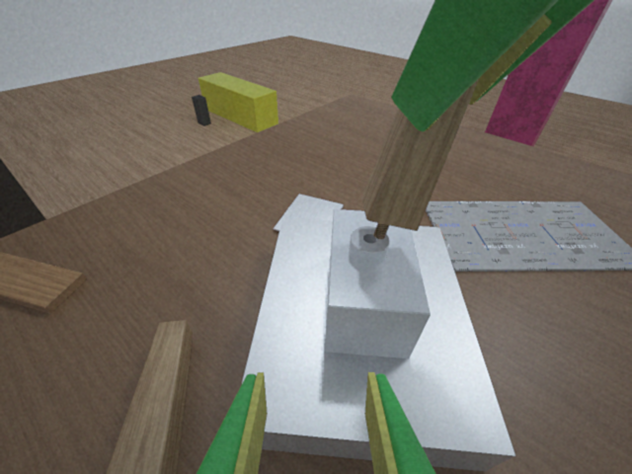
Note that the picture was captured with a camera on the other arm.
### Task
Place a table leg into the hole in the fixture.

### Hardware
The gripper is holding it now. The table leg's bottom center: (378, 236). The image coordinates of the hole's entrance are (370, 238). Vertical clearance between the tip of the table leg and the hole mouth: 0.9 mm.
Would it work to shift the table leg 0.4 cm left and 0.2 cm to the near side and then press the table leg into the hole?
Not yet. Swing the table leg's upper end 9° left and 12° to the near side, pivoting on its bottom. Then make that move, and push it straight in.

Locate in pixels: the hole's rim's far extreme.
(371, 234)

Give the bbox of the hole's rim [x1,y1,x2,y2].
[363, 233, 377, 243]

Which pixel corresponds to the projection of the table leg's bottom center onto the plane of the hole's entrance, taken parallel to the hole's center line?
(378, 237)

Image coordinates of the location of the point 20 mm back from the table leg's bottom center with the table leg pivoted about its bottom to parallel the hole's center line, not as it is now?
(385, 203)
